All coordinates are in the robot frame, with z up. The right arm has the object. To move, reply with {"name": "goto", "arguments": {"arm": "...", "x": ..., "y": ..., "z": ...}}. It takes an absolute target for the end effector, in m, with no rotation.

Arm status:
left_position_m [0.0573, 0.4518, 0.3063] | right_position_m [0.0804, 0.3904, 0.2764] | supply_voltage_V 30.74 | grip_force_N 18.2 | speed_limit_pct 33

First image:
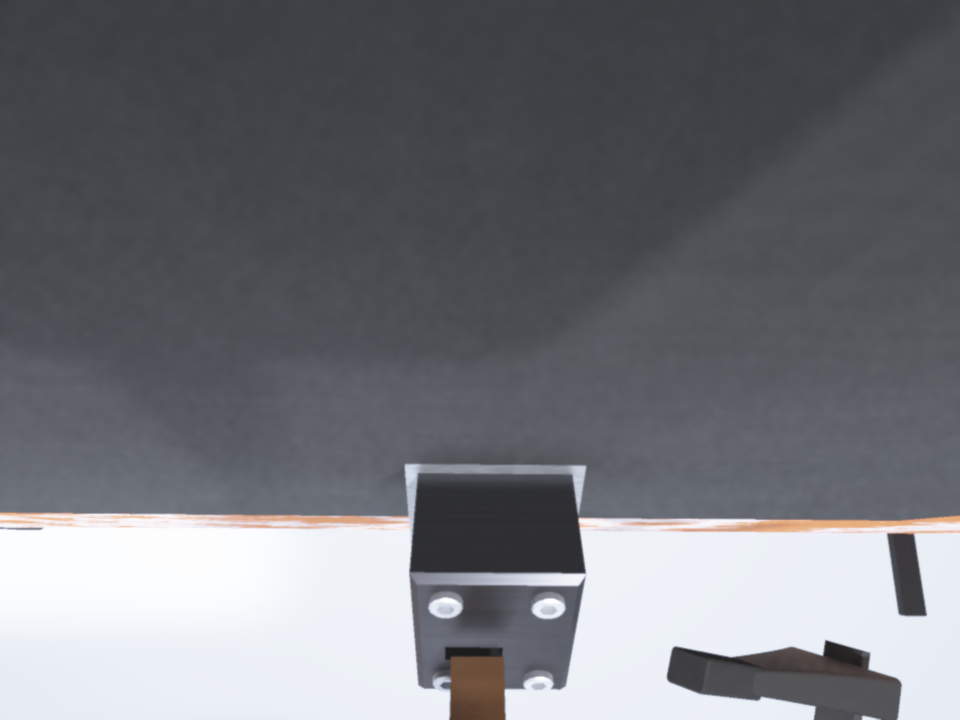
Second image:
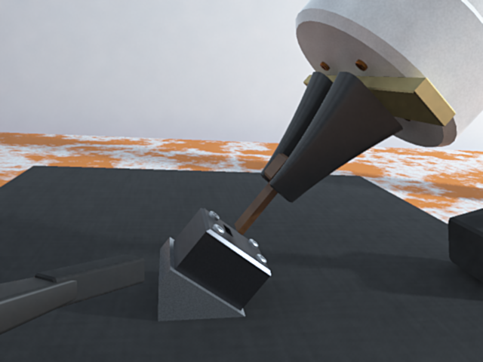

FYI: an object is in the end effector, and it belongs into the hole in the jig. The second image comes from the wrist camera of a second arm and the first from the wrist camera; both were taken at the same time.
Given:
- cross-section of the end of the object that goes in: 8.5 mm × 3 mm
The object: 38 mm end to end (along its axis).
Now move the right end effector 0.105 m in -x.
{"name": "goto", "arguments": {"arm": "right", "x": -0.0246, "y": 0.3904, "z": 0.2764}}
